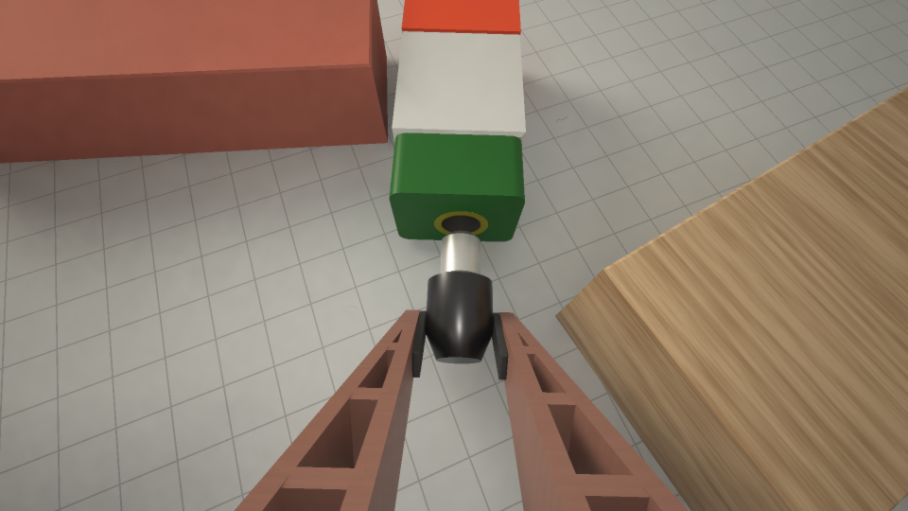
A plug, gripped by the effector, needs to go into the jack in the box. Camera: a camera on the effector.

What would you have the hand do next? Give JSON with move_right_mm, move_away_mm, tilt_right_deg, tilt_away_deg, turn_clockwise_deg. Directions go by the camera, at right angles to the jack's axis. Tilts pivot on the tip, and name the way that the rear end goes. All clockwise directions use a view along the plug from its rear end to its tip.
{"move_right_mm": 0.0, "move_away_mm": 0.0, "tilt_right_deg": 0, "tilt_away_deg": 0, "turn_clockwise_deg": 0}
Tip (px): [460, 236]
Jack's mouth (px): [461, 224]
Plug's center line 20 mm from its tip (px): [459, 304]
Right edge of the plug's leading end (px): [474, 236]
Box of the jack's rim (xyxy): [441, 215, 480, 233]
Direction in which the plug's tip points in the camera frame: [0.02, -0.92, 0.39]
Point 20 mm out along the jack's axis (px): [459, 290]
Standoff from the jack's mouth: 3.8 mm
